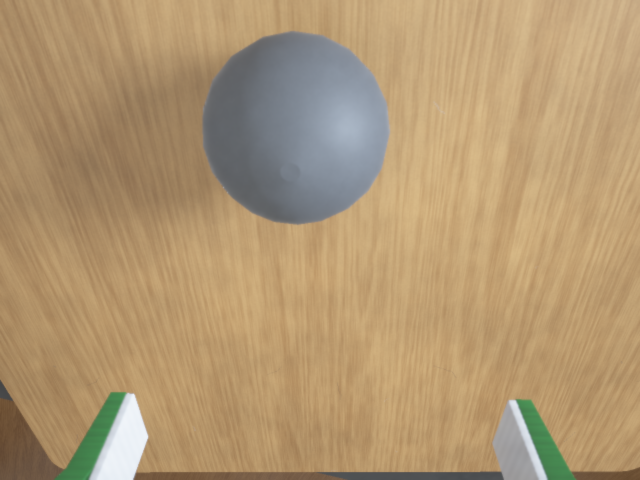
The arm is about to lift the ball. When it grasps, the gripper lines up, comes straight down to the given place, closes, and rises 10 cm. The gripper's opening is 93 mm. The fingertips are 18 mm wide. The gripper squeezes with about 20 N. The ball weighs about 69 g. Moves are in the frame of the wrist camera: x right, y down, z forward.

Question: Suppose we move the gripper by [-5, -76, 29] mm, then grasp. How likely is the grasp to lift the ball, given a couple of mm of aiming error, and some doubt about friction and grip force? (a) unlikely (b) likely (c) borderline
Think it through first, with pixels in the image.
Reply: Open fingertips: [161, 145] and [448, 149]
Their height above the table: 35 mm
Way in: clear.
The fingers overlap it by 25 mm from their tips.
Width at the pads: 58 mm
Once gripped, the pads press on it about 10° from head-on.
Weight: about 69 g
Center of mass: [296, 132], 4 mm horizontally from the middle of where it's gripped
The pads can hold that.
Answer: b

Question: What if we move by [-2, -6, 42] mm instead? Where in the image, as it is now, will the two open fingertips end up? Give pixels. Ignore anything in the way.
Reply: [180, 351] and [445, 356]

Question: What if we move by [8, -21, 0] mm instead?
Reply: [172, 333] and [529, 339]

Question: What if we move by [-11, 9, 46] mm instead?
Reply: [161, 390] and [419, 395]

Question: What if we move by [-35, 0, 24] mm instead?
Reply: [60, 385] and [357, 391]

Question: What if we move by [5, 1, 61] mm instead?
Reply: [213, 359] and [450, 363]

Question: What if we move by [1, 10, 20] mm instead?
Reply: [170, 422] and [476, 427]

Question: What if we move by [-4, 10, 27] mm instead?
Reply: [160, 413] and [452, 418]
